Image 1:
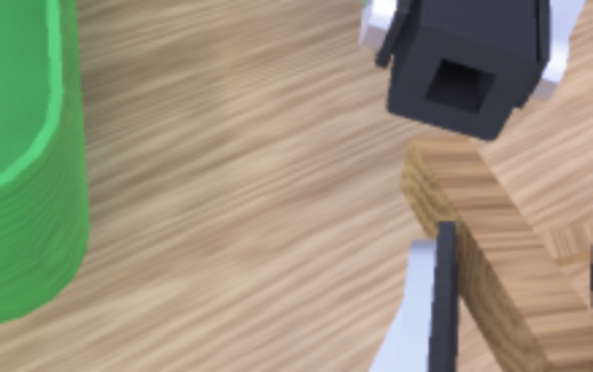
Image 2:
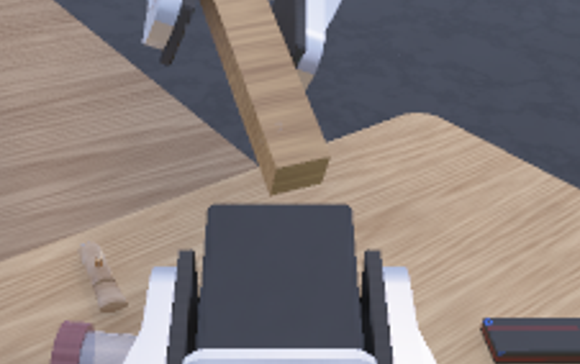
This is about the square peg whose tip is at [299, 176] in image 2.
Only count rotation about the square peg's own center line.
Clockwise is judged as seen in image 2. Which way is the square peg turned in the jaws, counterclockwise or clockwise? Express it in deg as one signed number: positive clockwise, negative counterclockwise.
-17

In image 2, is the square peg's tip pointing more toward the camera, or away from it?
Toward
